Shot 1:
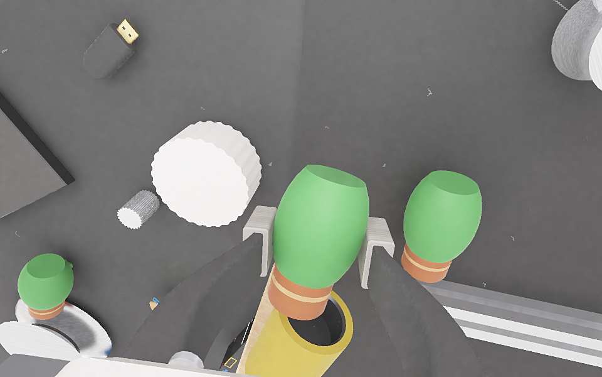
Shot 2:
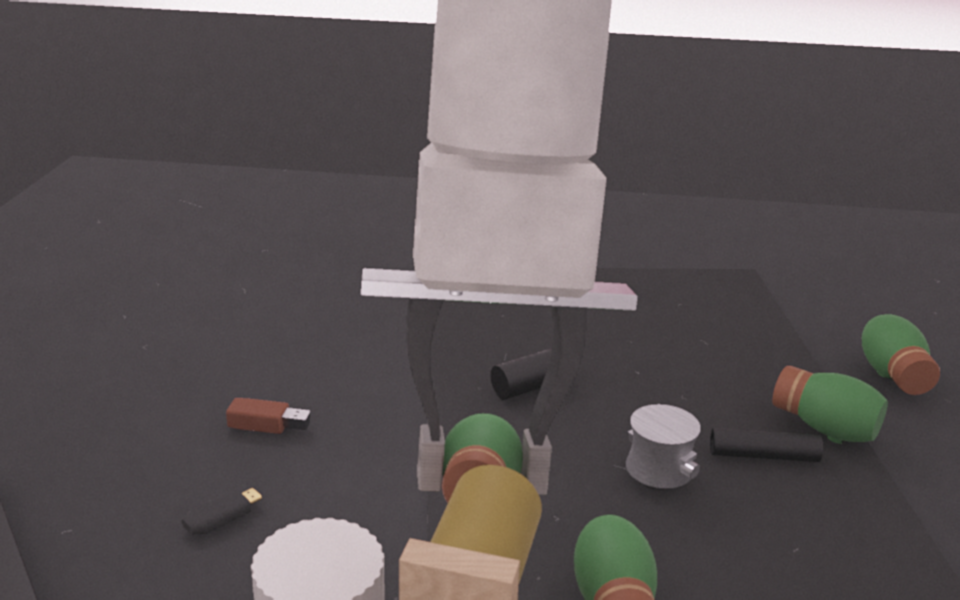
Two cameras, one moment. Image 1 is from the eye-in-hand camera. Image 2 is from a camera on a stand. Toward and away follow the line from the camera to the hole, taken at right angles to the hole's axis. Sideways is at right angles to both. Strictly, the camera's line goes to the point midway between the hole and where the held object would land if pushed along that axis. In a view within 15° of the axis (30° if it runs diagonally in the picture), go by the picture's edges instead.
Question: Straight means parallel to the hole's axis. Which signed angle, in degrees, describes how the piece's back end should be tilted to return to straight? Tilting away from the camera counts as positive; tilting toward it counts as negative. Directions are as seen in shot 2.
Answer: -17°

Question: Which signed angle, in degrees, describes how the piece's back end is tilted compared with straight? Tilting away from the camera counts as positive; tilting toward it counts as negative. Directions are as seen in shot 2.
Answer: +17°

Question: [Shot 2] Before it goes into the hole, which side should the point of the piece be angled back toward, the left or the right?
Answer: It should be angled back toward the left.

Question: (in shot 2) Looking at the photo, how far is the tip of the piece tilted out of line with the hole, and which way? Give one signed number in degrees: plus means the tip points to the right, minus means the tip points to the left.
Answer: 3°
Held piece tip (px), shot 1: [295, 300]
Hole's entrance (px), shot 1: [316, 314]
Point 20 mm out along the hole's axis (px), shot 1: [338, 283]
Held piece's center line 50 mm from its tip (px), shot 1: [334, 178]
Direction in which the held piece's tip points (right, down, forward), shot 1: [-0.27, 0.92, 0.28]
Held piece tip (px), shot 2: [473, 488]
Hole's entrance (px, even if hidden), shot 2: [497, 502]
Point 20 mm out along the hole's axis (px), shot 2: [510, 469]
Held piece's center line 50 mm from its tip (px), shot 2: [486, 442]
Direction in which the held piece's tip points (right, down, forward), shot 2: [-0.10, 0.19, -0.98]
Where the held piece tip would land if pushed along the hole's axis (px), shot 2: [470, 495]
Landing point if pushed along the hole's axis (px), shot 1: [292, 306]
